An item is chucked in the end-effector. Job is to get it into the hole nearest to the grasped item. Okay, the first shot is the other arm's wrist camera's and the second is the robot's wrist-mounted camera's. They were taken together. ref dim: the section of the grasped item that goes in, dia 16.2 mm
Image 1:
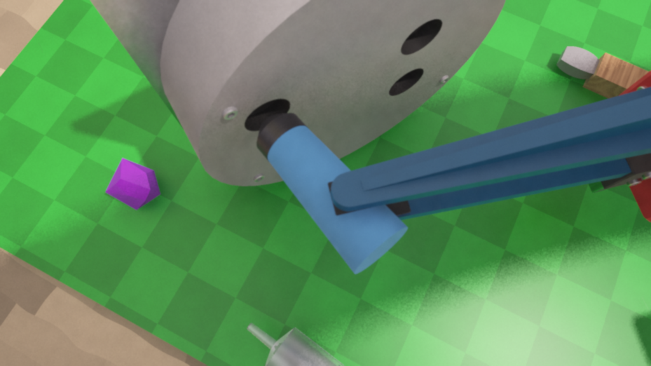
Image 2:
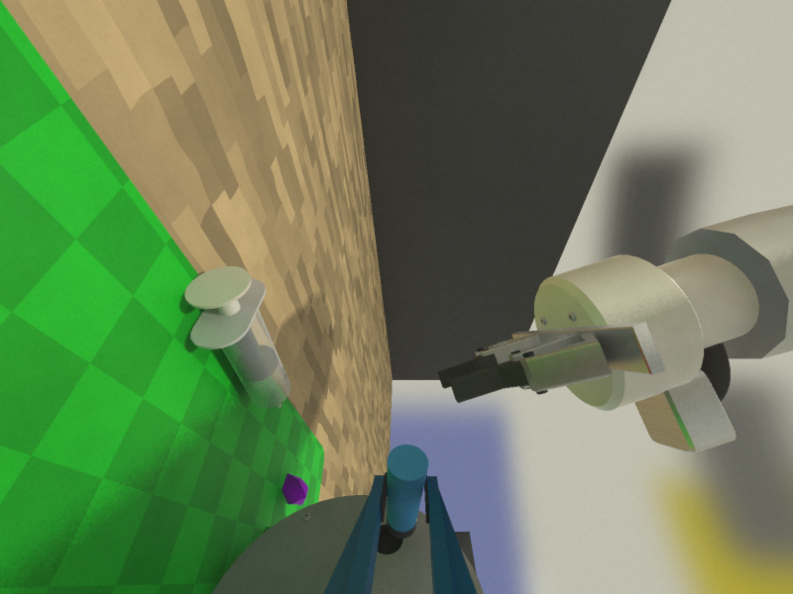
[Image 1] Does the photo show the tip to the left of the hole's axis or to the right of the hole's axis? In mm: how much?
1 mm left
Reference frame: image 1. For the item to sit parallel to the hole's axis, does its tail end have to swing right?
No
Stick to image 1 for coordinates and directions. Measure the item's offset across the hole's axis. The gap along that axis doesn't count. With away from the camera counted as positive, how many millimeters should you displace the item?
8 mm
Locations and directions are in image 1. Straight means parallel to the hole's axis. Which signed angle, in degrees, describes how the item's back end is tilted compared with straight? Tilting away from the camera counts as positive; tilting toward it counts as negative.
-4°
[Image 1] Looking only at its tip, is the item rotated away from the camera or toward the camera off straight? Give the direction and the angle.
Away from the camera, 4°
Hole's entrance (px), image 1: (267, 115)
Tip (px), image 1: (269, 123)
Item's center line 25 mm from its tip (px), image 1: (318, 179)
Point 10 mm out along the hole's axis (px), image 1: (281, 139)
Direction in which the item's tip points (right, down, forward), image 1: [-0.63, -0.71, 0.32]
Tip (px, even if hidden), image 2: (400, 527)
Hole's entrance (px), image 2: (387, 538)
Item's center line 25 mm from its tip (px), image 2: (403, 498)
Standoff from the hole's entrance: 7 mm
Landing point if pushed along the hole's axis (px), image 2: (401, 536)
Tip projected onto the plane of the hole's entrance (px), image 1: (260, 107)
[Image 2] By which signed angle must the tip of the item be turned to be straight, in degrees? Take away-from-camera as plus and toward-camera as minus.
-10°
